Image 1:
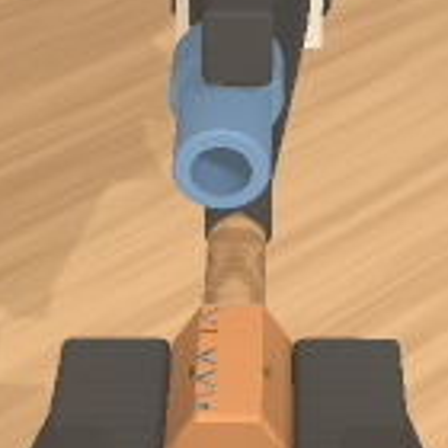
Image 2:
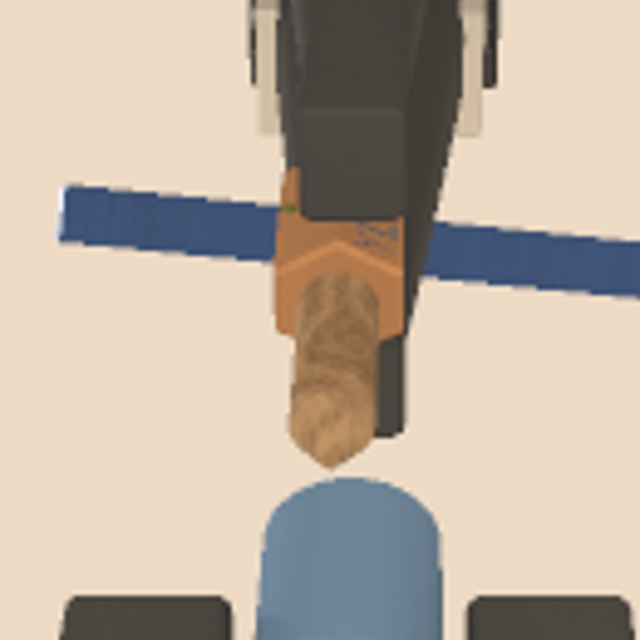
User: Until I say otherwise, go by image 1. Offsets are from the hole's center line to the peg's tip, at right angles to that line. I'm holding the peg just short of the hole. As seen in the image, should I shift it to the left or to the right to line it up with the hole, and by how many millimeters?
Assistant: To the left, 2.3 mm
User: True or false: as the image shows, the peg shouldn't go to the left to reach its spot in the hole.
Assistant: False
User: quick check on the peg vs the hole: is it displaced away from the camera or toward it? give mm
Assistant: toward the camera, 2.0 mm
